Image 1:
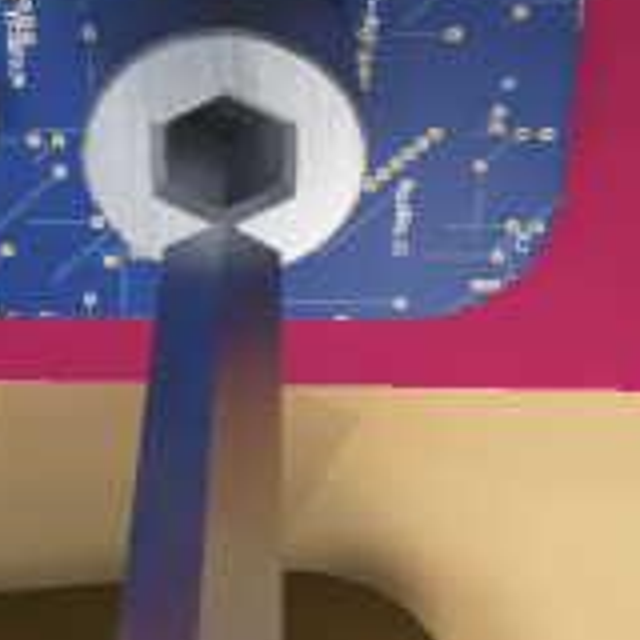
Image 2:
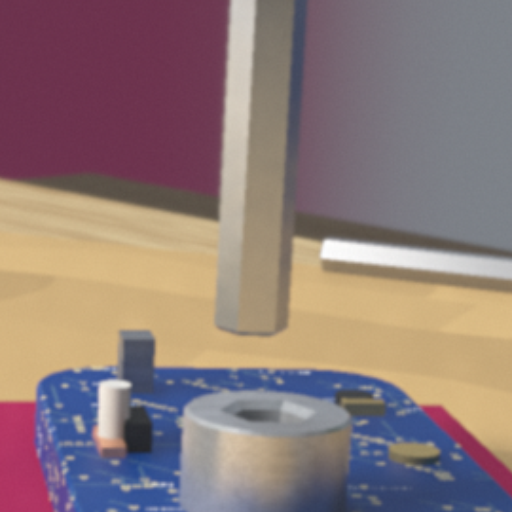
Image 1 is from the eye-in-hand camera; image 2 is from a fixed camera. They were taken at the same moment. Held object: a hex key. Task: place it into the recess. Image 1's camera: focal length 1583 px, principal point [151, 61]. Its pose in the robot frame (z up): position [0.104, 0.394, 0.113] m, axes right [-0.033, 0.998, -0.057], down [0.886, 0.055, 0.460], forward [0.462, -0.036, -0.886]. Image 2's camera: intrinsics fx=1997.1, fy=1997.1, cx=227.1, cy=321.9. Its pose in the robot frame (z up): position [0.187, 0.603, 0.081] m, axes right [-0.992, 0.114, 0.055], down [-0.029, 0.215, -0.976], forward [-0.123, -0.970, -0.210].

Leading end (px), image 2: [251, 330]
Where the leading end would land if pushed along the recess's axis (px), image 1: [224, 192]
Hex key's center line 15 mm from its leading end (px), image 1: [211, 443]
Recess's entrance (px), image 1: [223, 160]
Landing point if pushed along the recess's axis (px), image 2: [246, 410]

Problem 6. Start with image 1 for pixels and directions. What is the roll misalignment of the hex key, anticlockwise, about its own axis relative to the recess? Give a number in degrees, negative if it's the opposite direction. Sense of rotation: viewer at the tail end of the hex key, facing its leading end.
-2

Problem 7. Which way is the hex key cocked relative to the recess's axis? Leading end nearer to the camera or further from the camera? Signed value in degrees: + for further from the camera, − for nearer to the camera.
0
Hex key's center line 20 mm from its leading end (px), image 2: [261, 145]
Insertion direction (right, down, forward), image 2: [-0.05, 0.98, 0.21]
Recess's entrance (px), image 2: [268, 411]
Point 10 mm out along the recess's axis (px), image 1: [220, 248]
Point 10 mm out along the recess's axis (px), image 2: [273, 321]
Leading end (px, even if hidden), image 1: [222, 273]
